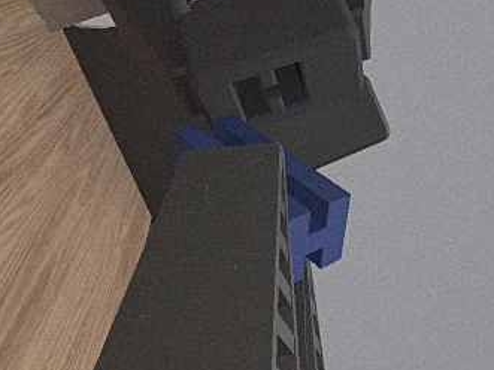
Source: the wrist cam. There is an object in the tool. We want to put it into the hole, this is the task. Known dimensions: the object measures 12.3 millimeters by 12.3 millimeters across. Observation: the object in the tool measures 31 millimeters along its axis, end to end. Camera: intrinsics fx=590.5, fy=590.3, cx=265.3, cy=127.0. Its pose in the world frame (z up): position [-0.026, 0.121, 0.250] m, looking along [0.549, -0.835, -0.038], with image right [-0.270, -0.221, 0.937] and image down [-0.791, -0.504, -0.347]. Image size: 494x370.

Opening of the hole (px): [271, 94]
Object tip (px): [204, 151]
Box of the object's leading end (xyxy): [174, 114, 233, 189]
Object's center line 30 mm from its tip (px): [312, 239]
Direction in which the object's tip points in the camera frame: [-0.60, -0.40, 0.69]
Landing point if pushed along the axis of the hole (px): [197, 119]
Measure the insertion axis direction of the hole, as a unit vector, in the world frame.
[1.00, 0.00, 0.02]
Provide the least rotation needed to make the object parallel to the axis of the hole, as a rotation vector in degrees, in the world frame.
[0, -29, 14]
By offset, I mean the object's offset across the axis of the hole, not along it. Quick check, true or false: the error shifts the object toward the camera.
False
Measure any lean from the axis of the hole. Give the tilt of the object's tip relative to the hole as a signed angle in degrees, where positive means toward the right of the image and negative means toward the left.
-26°
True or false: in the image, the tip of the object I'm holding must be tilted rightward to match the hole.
True
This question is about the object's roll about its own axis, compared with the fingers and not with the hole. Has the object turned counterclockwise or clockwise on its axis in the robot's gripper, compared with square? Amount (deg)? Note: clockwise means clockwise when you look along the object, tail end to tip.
Clockwise, 31 degrees
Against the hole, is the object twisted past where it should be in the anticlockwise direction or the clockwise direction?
clockwise
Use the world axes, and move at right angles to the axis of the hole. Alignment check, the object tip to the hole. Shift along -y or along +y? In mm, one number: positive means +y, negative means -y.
-0.1
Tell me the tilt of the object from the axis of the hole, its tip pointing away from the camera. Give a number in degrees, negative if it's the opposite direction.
+19
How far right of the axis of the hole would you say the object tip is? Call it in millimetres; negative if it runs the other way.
-14.9
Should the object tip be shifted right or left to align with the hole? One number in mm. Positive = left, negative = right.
-14.9
